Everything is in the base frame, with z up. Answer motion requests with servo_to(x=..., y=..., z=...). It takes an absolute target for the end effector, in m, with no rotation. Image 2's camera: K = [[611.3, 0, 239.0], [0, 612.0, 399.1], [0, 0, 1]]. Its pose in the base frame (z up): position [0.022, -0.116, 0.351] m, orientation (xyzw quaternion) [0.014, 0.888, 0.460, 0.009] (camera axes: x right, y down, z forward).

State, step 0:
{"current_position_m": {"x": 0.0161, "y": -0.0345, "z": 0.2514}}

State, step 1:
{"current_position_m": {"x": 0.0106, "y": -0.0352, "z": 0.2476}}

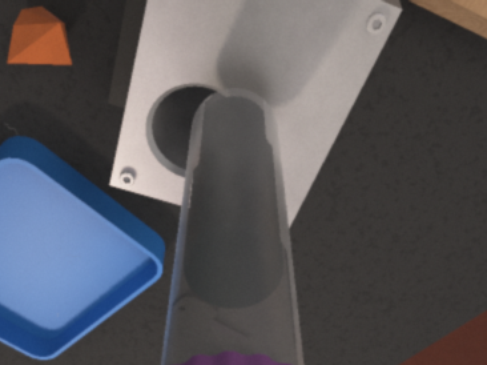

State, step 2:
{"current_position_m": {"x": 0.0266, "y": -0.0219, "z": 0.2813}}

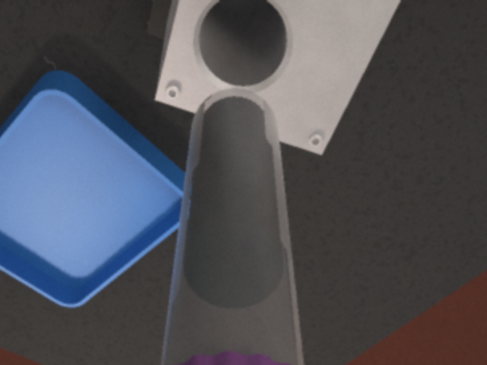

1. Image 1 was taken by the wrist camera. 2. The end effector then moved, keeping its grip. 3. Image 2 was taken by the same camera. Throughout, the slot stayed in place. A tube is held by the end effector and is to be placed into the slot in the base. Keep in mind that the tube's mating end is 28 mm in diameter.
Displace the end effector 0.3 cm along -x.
servo_to(x=0.0236, y=-0.0219, z=0.2813)
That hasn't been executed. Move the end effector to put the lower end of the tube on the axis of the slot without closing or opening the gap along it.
servo_to(x=0.0237, y=-0.0285, z=0.2813)
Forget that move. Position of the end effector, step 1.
{"x": 0.0106, "y": -0.0352, "z": 0.2476}
